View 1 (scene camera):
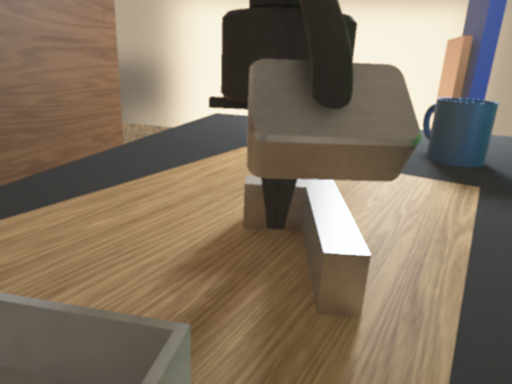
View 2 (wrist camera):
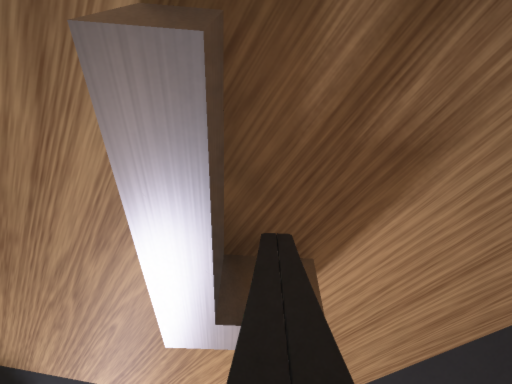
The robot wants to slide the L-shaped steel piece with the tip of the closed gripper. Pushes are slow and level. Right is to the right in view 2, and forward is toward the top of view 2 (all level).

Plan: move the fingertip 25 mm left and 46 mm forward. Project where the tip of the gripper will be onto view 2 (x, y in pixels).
[191, 119]

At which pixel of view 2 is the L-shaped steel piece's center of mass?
[213, 246]

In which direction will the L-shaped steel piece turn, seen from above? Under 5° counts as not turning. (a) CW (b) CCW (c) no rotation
b

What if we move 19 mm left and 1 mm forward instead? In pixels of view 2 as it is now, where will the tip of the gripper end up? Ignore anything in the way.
[224, 235]

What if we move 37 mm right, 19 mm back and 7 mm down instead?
[359, 256]

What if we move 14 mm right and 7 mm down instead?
[310, 224]
